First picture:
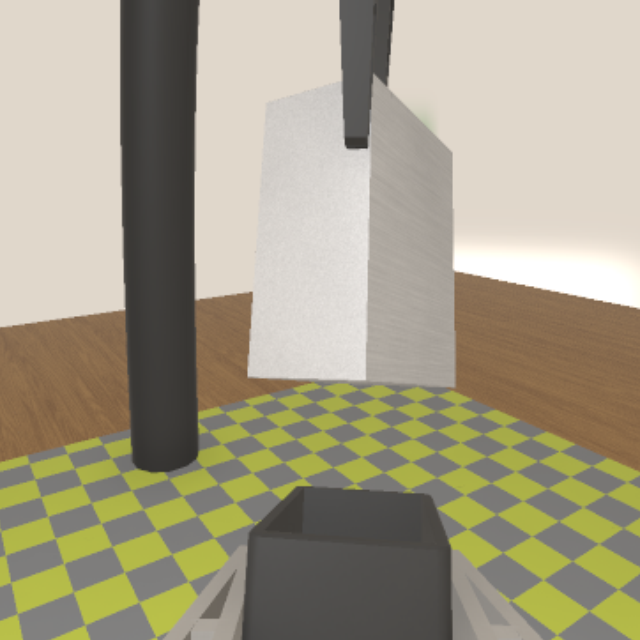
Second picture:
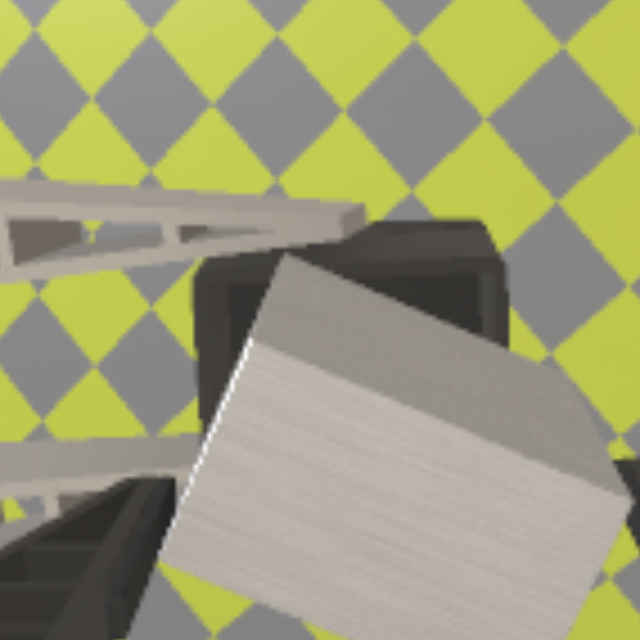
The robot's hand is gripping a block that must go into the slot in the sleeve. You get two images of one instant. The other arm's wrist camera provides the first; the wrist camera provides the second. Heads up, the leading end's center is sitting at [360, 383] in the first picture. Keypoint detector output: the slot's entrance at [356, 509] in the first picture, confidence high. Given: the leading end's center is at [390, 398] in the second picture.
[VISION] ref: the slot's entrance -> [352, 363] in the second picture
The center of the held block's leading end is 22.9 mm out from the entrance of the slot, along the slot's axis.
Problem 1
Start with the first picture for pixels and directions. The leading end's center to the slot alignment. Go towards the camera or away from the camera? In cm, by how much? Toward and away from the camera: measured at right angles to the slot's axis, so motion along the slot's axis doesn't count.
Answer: Towards, 0.54 cm
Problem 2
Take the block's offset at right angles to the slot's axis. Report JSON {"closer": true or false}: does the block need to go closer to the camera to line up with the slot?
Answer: {"closer": true}
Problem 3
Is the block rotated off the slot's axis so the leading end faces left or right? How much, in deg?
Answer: 0°
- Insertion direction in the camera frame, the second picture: [0.01, -0.18, 0.98]
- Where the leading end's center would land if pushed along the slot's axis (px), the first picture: [357, 504]
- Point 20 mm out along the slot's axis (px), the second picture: [350, 395]
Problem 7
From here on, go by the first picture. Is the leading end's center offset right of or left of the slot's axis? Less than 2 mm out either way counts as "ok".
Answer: ok
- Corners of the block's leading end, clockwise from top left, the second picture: [284, 252], [568, 375], [491, 536], [212, 420]
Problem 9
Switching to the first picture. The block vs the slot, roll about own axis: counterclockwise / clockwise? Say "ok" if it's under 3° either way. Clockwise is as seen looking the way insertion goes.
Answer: Clockwise
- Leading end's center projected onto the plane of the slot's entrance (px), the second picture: [388, 361]
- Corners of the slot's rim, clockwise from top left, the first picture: [304, 487], [421, 494], [435, 543], [263, 530]
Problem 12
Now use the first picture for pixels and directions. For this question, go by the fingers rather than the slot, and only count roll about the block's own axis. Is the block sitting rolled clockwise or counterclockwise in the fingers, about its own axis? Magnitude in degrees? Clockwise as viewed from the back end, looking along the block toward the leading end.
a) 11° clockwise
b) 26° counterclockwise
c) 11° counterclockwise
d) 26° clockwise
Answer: d
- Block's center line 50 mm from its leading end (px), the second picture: [394, 514]
